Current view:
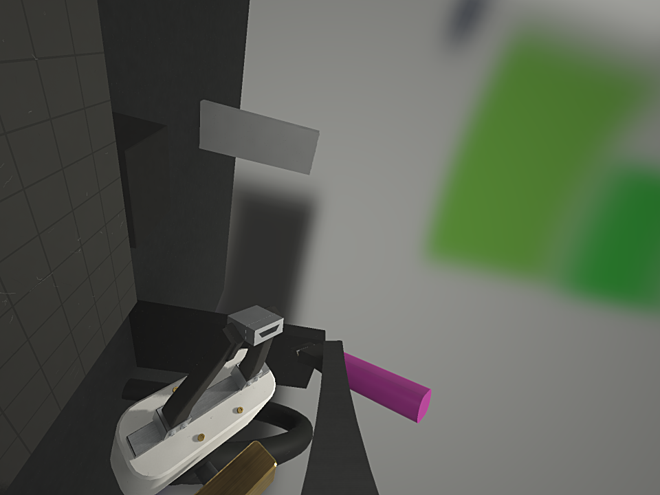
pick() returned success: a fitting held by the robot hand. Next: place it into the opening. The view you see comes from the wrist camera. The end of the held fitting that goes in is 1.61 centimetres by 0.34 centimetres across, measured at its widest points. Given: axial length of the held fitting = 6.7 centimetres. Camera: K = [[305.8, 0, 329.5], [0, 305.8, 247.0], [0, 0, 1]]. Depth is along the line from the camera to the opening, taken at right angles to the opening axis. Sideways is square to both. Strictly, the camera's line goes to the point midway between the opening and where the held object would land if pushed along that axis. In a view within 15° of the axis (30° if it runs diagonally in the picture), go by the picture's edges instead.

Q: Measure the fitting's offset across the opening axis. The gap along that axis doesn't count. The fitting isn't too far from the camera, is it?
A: No, it isn't.

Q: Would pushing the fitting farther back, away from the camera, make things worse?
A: No

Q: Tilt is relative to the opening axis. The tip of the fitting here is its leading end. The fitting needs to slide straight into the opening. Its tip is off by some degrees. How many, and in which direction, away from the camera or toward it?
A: 2.1 degrees, away from the camera.

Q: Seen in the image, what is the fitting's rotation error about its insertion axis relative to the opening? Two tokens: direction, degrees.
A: clockwise 10.9

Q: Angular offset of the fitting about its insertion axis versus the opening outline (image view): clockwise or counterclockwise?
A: clockwise

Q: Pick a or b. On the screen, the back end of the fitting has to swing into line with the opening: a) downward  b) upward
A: a

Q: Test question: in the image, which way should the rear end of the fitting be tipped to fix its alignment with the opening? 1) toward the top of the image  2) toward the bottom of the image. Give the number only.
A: 2
